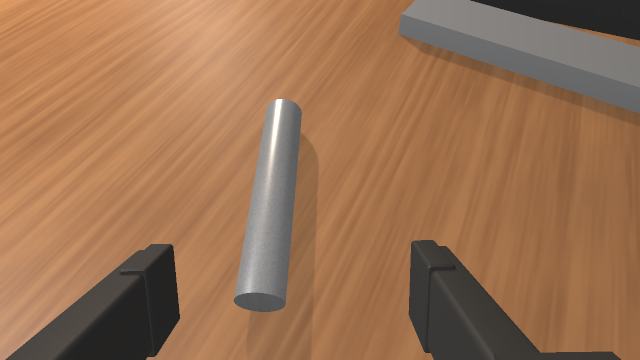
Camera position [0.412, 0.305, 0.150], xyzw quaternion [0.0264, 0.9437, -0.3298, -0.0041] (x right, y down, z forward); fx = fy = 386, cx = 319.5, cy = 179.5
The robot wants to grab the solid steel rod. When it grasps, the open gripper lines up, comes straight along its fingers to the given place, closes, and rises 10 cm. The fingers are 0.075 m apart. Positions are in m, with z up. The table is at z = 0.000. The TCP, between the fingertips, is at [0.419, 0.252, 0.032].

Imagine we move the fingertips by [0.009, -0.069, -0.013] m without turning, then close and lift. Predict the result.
It's held firmly, and lifts cleanly.
